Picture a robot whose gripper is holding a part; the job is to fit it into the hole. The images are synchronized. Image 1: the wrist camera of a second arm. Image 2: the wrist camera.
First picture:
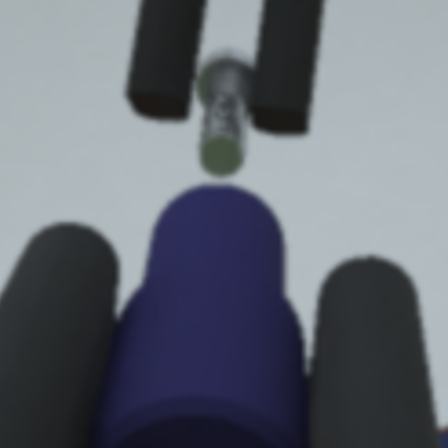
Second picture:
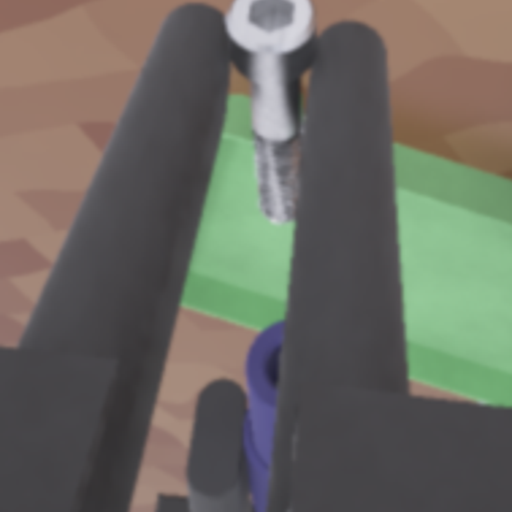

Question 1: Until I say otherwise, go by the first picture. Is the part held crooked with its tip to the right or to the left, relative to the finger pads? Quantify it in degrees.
right, 5°

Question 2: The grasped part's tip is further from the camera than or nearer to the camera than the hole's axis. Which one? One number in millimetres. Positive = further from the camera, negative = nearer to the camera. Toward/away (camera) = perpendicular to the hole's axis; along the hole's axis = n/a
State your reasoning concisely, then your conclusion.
The first picture: tip at (221, 156), hole at (217, 245)
The second picture: tip at (282, 202), hole at (291, 364)
Let g be the gap along the axis, d the offset away from the first picture's camera, and s the offset to the right in the first picture
s ≈ -0.5 mm
In the first picture it looks 10.9 mm out along the axis: 0.38 g - 0.93 d = 10.9
In the second picture it looks 17.8 mm out along the axis: 0.39 g + 0.91 d - 0.16 s = 17.8
Solving: g = 37.3 mm, d = 3.5 mm
Answer: +3.5

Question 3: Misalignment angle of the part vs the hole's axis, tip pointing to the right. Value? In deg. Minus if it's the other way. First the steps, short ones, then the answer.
Tip at (221, 156)
30 mm back along its center line: (227, 89)
If it were straight, that would be at (227, 89)
The difference has a component of 0.0 px to the left
At about 6.91 px/mm, that's 0.0 / 6.91 = 0.0 mm
Its tail end leans asin(0.0 / 30) = 0° that way
Answer: 0

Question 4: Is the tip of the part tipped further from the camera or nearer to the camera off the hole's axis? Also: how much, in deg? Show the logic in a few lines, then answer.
Tip at (221, 156)
30 mm back along its center line: (227, 89)
If it were straight, that would be at (227, 89)
The difference has a component of 0.0 px further from the camera
At about 6.67 px/mm, that's 0.0 / 6.67 = 0.0 mm
Its tail end leans asin(0.0 / 30) = 0° that way
Answer: 0°
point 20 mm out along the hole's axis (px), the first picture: (223, 178)
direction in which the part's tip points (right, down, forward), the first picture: [0.00, 0.18, -0.98]
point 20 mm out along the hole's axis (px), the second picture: (287, 297)
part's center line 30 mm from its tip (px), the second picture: (273, 52)
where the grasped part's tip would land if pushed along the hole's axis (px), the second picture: (291, 340)
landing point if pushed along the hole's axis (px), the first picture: (210, 276)
